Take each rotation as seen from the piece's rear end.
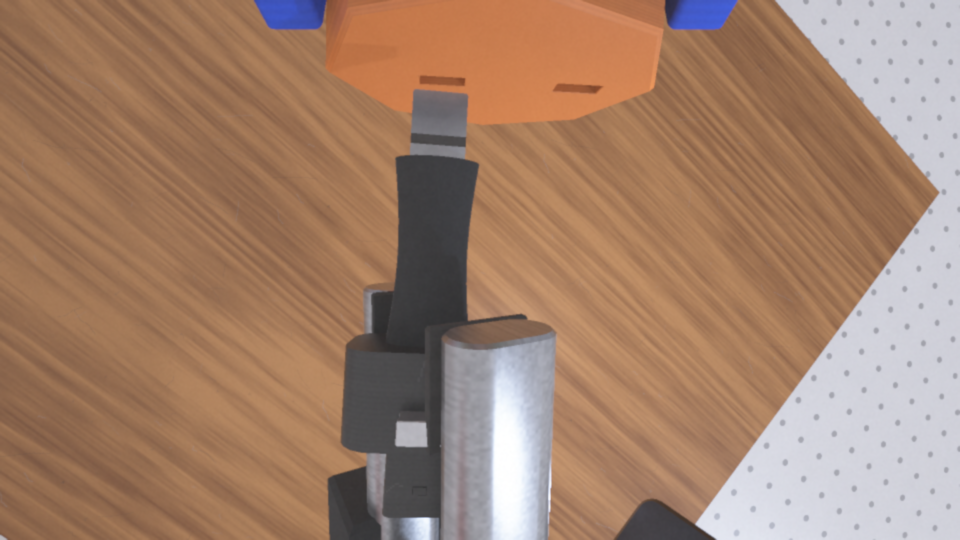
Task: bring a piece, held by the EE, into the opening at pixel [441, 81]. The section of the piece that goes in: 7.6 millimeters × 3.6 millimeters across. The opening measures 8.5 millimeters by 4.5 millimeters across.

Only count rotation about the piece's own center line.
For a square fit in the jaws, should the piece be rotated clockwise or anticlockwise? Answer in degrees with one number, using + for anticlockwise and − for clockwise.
-26
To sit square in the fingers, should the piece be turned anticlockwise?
no
